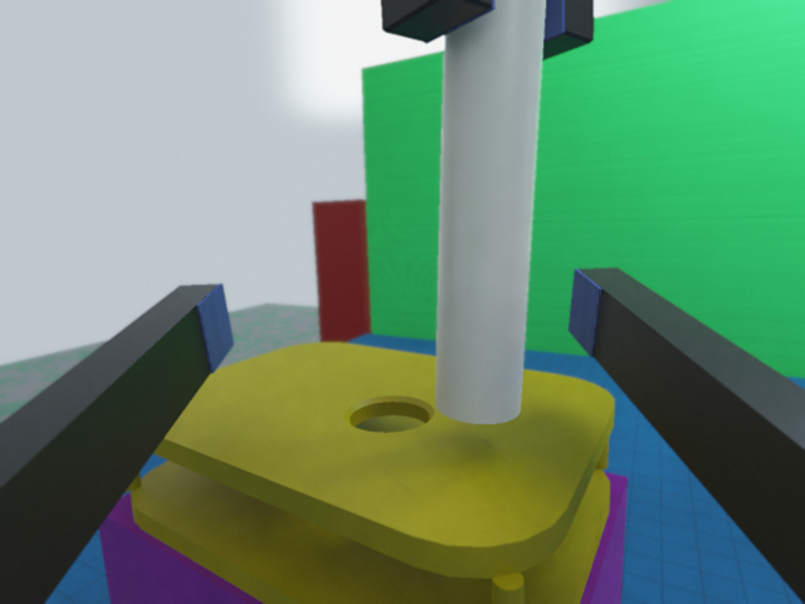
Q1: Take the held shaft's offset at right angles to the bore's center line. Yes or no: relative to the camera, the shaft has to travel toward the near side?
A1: No
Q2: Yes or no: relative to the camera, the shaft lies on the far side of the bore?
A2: No
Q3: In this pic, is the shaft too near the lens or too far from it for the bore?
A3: Too near
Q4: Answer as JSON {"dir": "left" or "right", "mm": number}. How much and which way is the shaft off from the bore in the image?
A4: {"dir": "right", "mm": 22}
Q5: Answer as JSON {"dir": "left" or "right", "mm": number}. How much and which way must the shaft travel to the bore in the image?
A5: {"dir": "left", "mm": 22}
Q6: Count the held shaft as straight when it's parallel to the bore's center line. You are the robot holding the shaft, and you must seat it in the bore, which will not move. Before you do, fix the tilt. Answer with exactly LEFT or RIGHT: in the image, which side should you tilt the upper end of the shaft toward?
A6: LEFT
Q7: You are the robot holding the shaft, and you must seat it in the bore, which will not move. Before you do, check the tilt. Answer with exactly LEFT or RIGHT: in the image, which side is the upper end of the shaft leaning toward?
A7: RIGHT
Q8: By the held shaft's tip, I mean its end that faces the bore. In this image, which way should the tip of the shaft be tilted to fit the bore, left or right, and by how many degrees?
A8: Right, 2.4 degrees
